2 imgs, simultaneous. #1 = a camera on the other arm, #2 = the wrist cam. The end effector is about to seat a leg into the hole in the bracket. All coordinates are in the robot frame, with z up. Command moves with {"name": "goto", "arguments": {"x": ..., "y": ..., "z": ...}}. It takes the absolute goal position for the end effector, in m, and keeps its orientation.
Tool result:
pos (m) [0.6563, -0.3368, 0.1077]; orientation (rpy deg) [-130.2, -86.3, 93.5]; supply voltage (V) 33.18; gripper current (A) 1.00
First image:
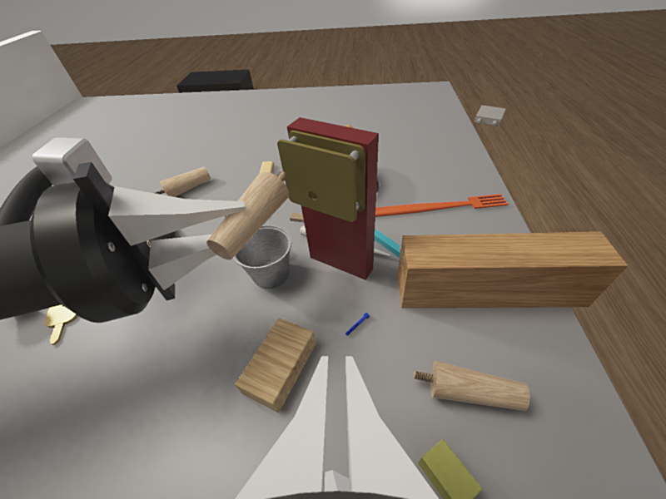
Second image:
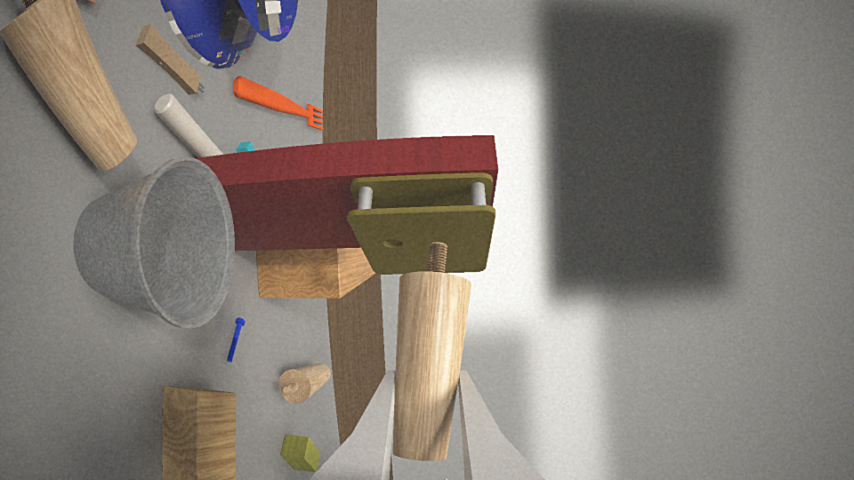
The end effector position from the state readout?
[0.6563, -0.3368, 0.1077]
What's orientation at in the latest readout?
[-130.2, -86.3, 93.5]
